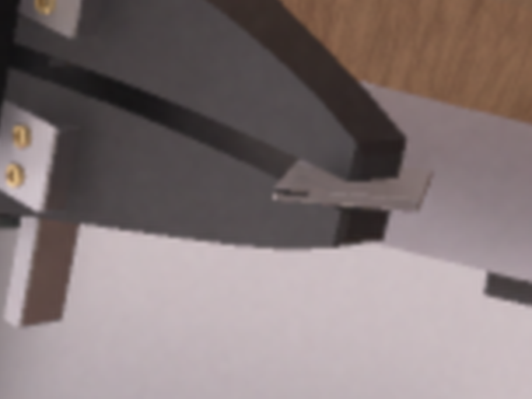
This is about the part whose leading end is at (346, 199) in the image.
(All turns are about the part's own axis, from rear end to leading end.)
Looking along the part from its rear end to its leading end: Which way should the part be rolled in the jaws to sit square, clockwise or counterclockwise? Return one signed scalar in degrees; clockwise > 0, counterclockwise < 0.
-9
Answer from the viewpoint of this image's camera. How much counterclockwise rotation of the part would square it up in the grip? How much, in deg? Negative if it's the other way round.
-9
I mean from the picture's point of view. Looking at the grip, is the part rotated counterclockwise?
yes
